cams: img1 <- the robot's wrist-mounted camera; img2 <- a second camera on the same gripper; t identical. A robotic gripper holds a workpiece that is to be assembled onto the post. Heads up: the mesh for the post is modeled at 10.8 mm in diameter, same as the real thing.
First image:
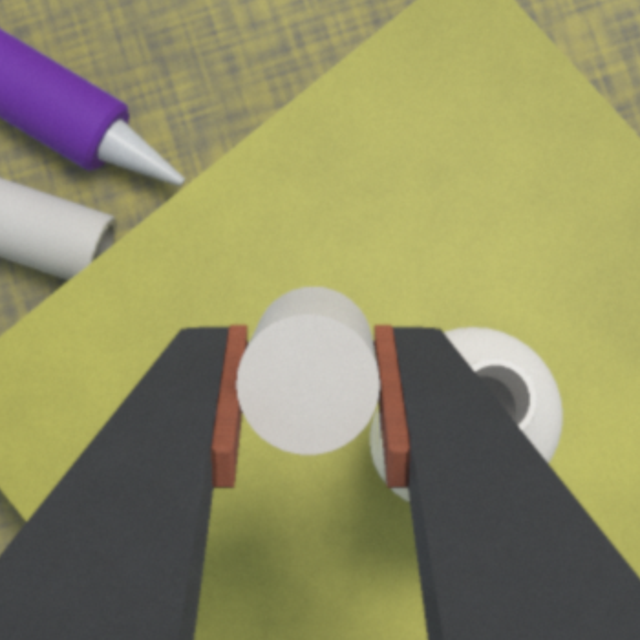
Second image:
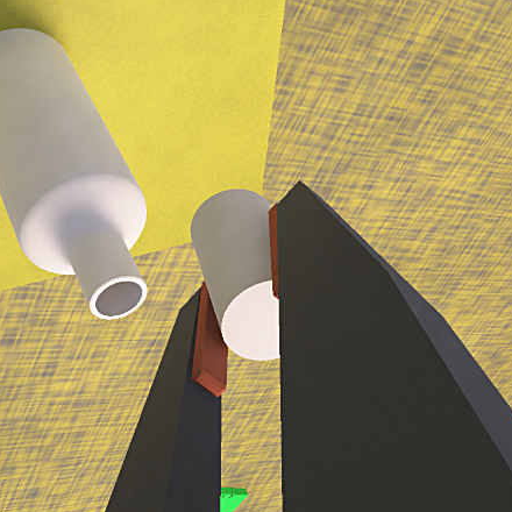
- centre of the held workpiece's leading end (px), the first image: (313, 345)
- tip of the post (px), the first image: (495, 398)
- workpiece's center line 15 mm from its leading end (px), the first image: (310, 364)
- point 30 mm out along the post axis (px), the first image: (538, 368)
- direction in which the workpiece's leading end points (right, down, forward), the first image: [0.02, -0.15, 0.99]
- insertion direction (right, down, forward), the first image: [0.00, 0.15, 0.99]
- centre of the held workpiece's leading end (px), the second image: (232, 225)
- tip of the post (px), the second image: (119, 298)
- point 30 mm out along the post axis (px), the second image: (180, 430)
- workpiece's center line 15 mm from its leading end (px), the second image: (251, 273)
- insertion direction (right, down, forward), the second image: [-0.42, -0.67, 0.62]
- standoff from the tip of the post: 2.3 mm
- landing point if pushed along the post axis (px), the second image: (227, 217)
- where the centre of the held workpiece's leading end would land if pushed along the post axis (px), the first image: (313, 347)
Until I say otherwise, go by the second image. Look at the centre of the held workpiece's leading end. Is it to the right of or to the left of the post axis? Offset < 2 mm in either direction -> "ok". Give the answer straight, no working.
right
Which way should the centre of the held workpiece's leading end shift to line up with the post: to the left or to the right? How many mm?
23.8 mm left
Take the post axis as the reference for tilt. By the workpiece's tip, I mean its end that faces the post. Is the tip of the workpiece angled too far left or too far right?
Too far right
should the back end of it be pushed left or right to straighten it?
right
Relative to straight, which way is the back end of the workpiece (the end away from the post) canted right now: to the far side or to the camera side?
Camera side
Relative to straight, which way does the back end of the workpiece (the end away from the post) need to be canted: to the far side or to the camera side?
Far side
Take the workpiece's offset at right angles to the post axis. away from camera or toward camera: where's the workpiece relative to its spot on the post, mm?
toward camera, 5.7 mm
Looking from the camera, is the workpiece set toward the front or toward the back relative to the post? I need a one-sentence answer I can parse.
It is set toward the front.
